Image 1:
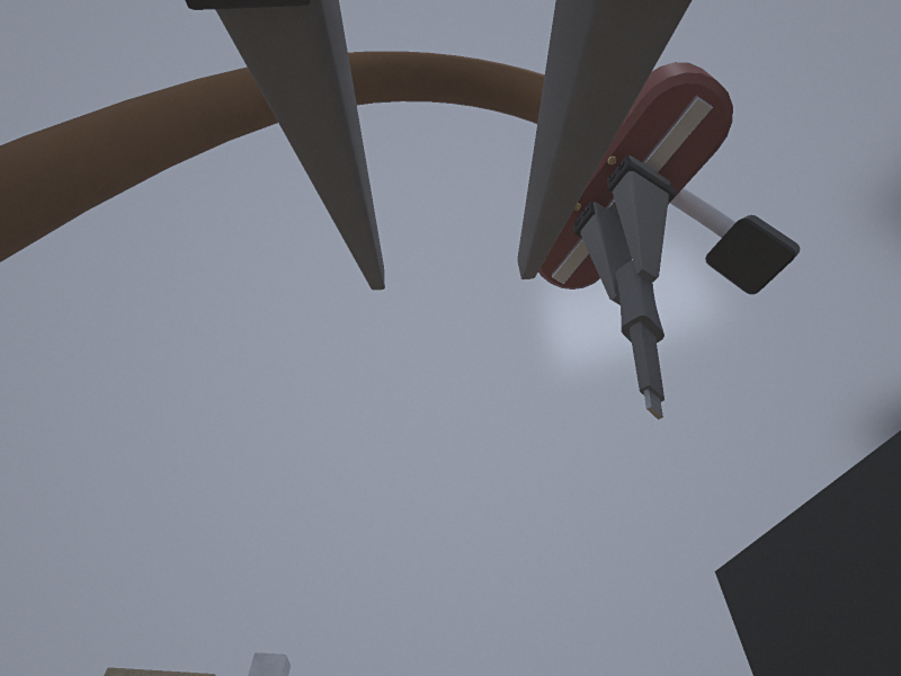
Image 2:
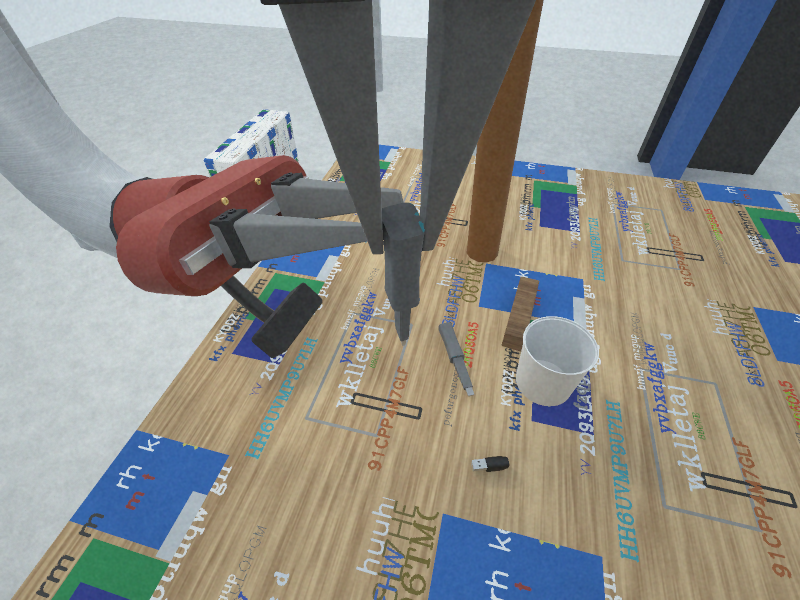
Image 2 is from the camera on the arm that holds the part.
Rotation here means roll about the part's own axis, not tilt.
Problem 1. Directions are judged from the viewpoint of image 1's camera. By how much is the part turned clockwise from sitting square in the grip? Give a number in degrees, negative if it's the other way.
+14
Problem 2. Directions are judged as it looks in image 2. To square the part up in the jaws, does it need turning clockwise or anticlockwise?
clockwise
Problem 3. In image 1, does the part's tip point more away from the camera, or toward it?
toward
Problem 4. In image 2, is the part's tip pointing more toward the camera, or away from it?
away
